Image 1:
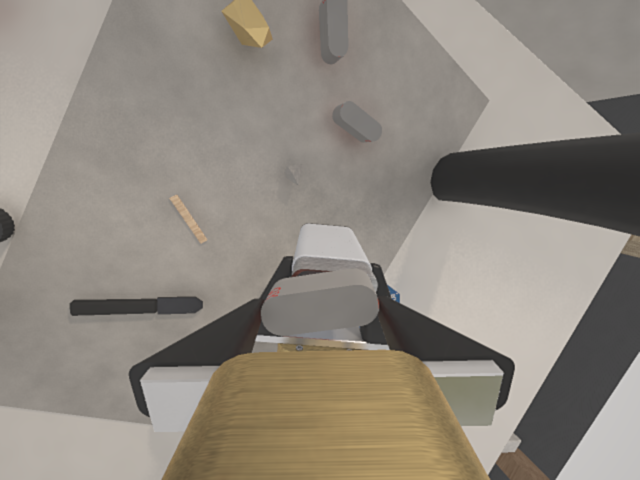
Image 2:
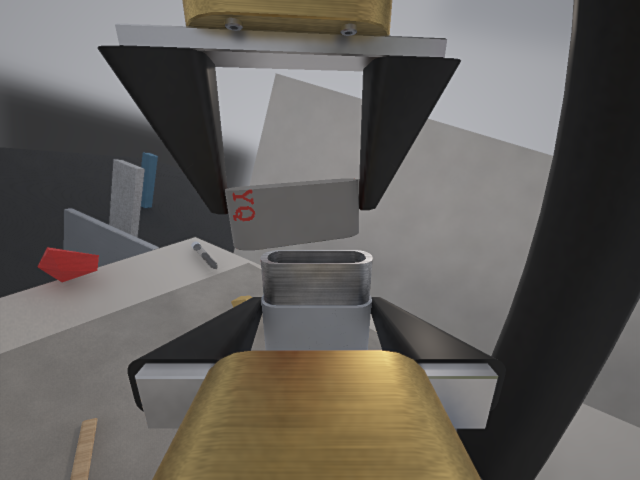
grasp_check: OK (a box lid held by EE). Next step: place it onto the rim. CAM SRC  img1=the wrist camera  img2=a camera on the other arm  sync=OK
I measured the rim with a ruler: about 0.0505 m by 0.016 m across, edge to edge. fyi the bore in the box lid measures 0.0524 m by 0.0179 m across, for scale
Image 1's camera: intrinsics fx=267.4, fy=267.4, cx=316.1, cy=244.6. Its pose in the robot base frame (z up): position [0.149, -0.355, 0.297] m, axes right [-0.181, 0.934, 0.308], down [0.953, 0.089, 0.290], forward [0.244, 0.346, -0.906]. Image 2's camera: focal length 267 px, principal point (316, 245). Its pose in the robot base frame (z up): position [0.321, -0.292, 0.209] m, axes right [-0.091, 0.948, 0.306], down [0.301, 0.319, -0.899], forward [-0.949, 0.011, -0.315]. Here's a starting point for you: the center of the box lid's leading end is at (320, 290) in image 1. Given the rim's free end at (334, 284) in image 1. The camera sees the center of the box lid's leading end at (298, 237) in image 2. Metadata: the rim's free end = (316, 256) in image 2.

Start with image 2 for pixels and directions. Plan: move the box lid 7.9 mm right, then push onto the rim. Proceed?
No. Tilt the box lid's rear end 3° right and 3° toward the camera, pivoting on its leading end. Roll it 15° clockwise, as seen from its rear end. Then make that move, and push it straight on.
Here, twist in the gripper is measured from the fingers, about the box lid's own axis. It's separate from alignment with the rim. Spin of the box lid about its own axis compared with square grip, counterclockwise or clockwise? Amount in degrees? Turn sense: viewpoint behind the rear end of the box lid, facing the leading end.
9° counterclockwise
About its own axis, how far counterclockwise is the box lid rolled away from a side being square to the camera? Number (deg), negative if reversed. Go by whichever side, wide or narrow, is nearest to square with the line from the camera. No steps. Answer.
+10
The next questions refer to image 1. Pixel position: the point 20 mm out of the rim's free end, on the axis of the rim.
(336, 301)
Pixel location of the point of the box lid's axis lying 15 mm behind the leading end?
(319, 303)
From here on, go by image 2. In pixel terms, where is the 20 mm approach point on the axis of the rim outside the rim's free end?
(316, 213)
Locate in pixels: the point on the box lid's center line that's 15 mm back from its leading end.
(295, 203)
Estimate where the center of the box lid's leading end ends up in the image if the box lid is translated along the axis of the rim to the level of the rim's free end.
(299, 256)
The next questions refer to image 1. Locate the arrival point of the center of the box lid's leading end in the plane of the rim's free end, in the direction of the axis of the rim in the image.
(320, 283)
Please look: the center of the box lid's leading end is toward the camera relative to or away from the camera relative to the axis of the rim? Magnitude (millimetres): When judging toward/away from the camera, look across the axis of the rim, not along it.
1.0 mm toward
